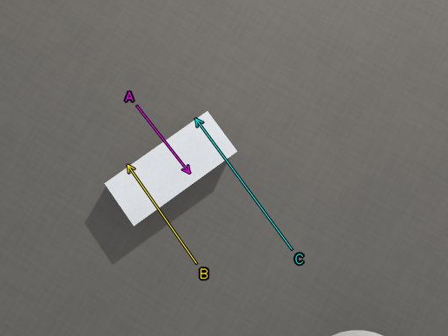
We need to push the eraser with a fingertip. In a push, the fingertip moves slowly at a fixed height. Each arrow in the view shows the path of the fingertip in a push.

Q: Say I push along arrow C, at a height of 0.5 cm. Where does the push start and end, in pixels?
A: From (292, 249) to (195, 119)

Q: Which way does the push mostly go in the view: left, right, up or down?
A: up

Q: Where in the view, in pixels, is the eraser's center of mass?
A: (170, 168)

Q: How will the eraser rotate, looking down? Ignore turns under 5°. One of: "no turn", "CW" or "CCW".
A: CCW
